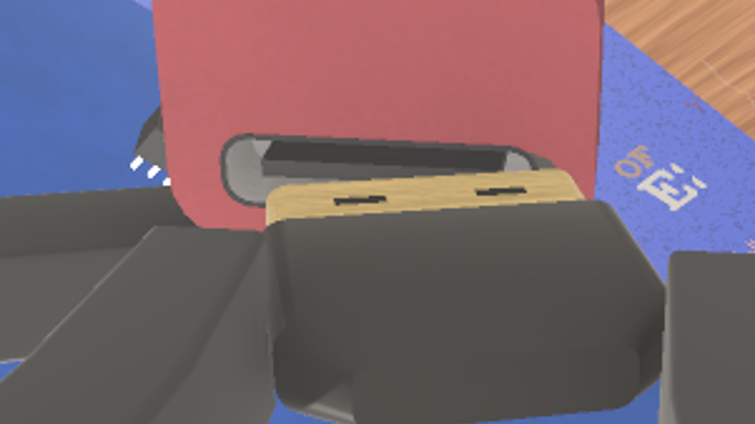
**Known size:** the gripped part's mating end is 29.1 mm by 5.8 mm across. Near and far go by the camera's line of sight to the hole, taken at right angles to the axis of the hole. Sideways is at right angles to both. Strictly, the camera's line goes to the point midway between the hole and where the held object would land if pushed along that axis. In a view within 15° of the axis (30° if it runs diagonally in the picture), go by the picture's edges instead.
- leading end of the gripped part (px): [423, 205]
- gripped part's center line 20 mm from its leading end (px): [460, 295]
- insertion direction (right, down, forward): [0.02, -0.46, 0.89]
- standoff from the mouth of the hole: 5.4 mm
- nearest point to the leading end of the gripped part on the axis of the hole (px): [370, 198]
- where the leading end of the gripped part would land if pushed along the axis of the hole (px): [430, 182]
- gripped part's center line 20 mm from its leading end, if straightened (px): [391, 299]

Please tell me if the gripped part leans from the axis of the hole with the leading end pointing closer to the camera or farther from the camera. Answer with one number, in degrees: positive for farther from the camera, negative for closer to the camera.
7

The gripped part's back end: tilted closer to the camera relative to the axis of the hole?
yes

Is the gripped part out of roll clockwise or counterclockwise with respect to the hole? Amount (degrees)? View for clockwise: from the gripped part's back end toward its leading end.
0 degrees

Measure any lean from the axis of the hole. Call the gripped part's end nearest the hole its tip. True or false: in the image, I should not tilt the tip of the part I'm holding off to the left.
True

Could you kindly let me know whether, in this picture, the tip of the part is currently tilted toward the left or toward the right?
The tip is tilted toward the left.
